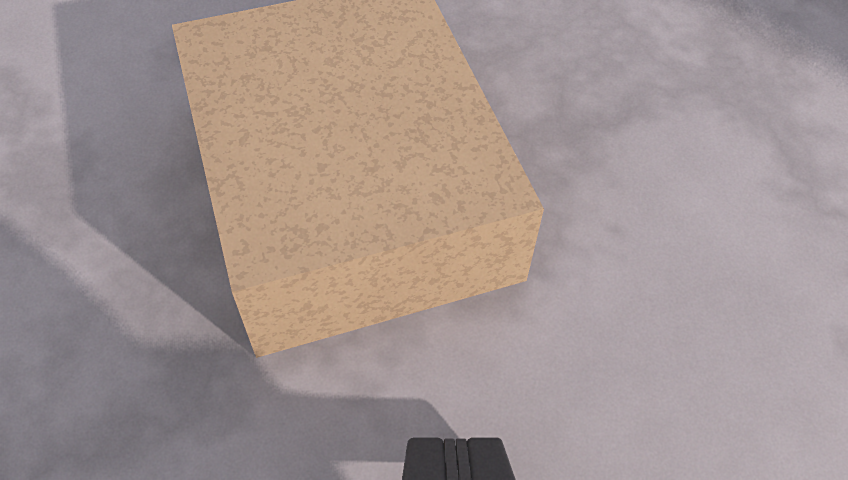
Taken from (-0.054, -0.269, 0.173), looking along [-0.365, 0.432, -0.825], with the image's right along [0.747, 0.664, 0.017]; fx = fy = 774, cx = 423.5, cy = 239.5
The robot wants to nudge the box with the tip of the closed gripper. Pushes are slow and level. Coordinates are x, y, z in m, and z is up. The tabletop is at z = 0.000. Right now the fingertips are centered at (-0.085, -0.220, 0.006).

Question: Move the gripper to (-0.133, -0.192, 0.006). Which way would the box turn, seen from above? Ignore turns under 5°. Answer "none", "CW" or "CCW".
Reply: none
